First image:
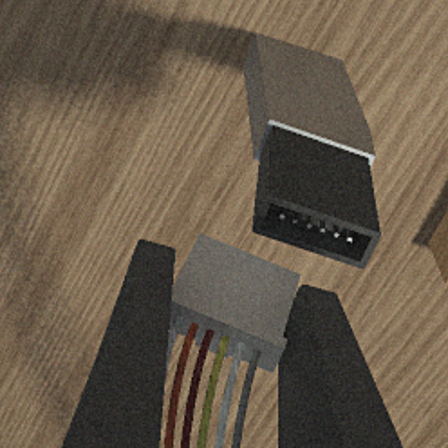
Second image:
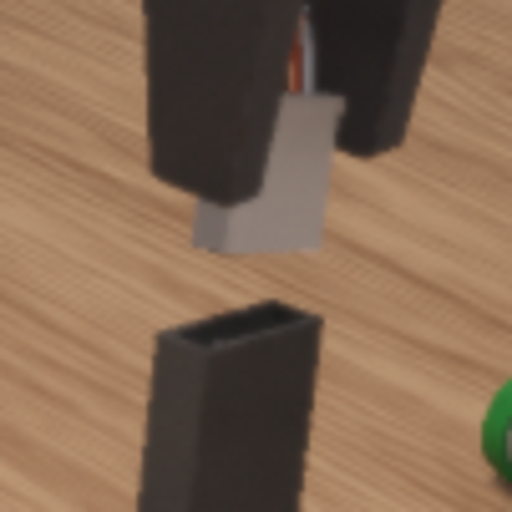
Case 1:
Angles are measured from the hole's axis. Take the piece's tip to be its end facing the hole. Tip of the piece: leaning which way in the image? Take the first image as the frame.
Right

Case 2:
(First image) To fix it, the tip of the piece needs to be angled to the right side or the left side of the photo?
It needs to be angled to the left side.

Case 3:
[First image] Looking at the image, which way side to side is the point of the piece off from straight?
Right

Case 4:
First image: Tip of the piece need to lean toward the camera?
No

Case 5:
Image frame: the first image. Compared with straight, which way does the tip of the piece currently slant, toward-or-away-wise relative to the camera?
Toward the camera

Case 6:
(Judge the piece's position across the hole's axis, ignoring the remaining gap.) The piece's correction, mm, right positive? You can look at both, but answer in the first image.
11.5 mm

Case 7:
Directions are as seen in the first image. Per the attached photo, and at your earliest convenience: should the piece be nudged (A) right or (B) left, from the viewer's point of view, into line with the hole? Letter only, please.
A

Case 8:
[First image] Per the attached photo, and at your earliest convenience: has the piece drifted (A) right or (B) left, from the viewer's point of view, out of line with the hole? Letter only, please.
B

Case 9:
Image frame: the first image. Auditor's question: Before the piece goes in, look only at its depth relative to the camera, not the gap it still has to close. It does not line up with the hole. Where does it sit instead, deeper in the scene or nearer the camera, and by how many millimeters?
Deeper in the scene, 3.5 mm
